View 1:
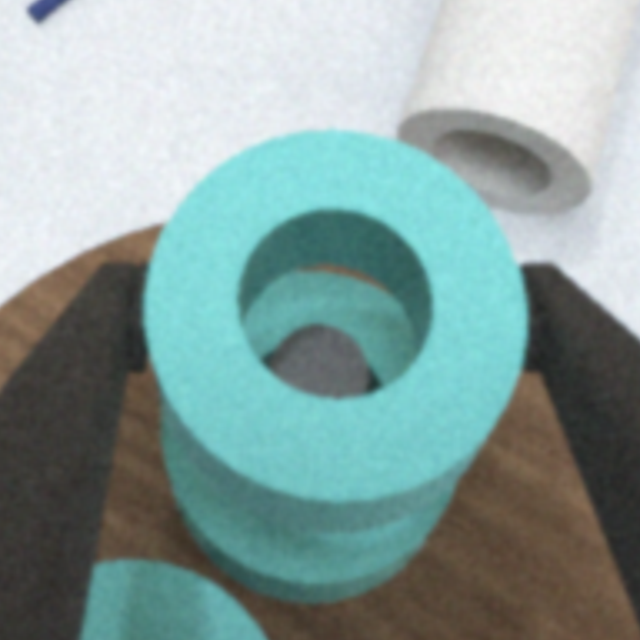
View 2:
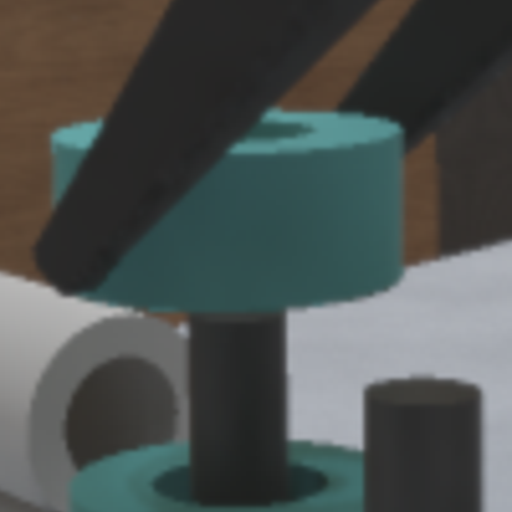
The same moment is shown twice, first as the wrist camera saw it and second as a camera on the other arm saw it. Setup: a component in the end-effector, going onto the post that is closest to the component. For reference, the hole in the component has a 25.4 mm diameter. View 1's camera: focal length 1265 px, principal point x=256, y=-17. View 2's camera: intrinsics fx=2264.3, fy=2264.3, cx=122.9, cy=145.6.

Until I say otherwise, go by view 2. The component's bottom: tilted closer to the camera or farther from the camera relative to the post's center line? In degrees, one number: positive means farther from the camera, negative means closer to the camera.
0
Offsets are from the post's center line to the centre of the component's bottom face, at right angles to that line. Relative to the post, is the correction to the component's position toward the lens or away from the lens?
Toward the lens
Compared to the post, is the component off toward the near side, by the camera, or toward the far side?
Toward the far side, 1.9 mm.
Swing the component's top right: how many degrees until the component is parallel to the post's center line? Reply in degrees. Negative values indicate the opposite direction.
0
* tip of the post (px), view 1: x=319, y=371
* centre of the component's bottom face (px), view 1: x=327, y=350
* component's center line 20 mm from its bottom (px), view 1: x=334, y=302
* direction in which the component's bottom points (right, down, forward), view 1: [0.00, 0.55, 0.84]
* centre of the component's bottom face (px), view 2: x=229, y=278
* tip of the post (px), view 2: x=236, y=312
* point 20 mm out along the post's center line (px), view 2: x=233, y=172
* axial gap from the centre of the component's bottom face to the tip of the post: 0.0045 m
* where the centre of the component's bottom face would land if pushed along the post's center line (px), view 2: x=230, y=309
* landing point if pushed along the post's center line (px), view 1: x=326, y=359
